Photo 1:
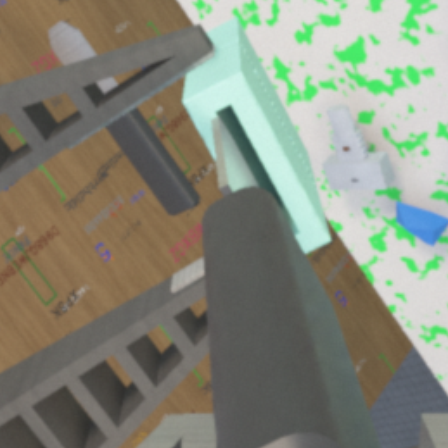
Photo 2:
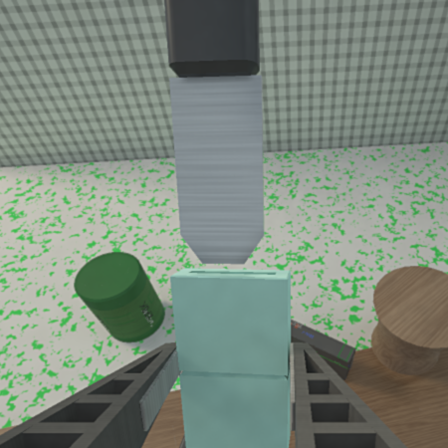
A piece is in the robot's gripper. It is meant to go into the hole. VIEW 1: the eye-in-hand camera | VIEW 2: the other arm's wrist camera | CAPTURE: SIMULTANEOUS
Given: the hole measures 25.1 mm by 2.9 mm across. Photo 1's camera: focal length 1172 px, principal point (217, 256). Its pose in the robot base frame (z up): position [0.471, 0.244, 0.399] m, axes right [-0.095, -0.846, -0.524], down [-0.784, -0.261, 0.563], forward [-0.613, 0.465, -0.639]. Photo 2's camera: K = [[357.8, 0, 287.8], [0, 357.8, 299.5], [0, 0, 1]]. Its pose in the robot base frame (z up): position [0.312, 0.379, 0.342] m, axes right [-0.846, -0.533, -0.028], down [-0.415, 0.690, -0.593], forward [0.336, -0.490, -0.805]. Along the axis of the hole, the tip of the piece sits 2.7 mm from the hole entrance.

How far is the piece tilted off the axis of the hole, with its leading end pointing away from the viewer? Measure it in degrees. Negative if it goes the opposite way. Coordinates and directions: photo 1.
+1
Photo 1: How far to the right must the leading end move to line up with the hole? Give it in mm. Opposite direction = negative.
+1.8
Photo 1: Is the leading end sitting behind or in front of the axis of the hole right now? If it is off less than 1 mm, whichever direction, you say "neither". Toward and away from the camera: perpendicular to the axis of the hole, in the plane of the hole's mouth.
In front
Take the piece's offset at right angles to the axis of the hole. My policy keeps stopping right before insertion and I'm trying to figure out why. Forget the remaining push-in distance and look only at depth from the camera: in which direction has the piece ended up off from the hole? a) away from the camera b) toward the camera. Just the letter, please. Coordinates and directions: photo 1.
b
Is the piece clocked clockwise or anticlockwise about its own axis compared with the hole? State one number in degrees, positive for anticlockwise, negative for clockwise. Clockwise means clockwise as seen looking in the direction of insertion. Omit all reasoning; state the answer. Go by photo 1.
0
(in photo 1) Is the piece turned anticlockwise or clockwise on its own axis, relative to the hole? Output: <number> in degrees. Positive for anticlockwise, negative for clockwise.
0
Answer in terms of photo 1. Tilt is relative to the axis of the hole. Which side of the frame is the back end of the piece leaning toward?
Right
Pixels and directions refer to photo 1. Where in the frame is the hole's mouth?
(258, 173)
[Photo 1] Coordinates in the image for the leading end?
(247, 169)
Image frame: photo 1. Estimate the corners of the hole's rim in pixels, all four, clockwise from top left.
(214, 111), (230, 103), (300, 232), (284, 240)
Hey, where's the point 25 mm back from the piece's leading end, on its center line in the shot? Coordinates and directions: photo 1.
(256, 214)
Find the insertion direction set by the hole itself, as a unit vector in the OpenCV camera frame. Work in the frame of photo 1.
[0.00, -0.35, 0.94]
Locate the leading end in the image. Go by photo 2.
(223, 263)
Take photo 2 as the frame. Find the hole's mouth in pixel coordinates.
(232, 272)
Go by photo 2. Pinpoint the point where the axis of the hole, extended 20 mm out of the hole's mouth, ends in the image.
(229, 200)
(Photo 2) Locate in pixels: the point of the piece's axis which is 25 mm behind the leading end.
(219, 170)
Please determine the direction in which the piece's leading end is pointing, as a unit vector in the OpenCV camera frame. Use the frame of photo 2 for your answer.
[0.00, 0.97, 0.24]
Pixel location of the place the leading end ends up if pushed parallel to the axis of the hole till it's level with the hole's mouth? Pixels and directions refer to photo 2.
(223, 273)
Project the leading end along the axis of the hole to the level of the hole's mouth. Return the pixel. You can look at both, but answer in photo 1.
(246, 164)
